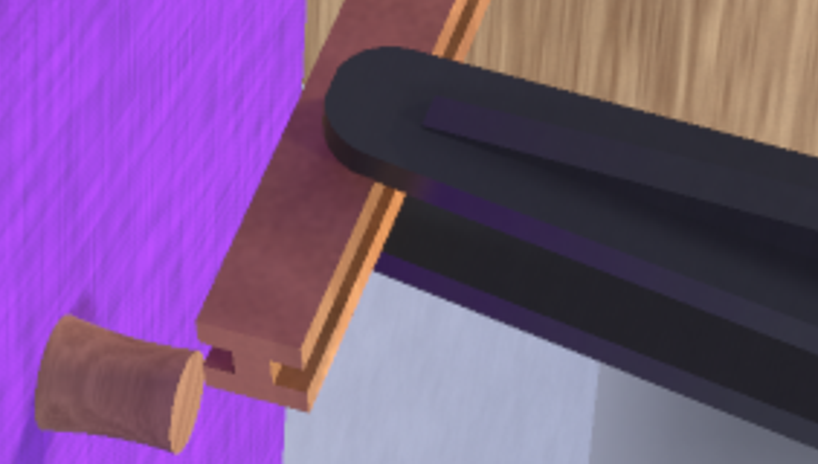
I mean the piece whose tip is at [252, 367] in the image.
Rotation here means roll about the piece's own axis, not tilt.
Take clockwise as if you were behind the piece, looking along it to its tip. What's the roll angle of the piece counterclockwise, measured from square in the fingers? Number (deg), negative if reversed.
-8

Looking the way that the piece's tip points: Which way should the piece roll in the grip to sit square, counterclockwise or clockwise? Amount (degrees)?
counterclockwise, 8°
